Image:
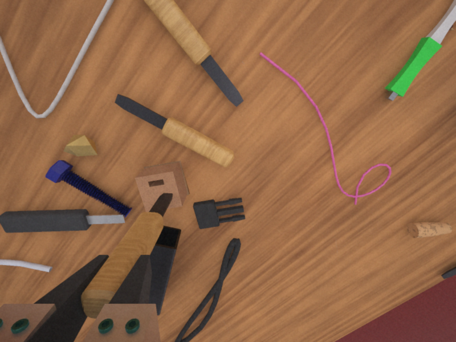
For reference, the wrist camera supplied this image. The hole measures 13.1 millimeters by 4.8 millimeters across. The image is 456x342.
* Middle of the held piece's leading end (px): (168,193)
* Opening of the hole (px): (156,183)
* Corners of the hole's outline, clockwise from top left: (147,181), (162,179), (164,184), (149,187)
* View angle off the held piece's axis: 28.2°
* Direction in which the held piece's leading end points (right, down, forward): [0.00, -0.32, 0.95]
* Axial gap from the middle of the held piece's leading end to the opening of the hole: 6 mm
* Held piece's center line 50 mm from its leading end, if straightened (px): (148,227)
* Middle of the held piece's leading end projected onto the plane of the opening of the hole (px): (170,190)

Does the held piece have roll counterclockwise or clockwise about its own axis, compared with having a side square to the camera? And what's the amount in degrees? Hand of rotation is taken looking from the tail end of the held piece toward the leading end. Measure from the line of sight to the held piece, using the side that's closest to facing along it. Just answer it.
Counterclockwise, 28.2°

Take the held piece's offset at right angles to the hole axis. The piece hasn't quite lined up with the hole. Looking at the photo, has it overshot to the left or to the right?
It has overshot to the right.

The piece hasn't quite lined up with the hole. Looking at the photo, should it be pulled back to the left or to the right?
It should be pulled back to the left.

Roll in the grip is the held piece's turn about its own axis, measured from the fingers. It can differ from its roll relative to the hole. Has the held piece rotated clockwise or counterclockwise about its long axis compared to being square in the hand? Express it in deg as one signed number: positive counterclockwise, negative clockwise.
-4.2

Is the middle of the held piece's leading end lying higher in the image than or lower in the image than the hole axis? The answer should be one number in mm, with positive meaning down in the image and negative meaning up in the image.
7

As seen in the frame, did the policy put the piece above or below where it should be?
Below

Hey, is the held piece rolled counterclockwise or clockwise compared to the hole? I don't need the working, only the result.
Clockwise
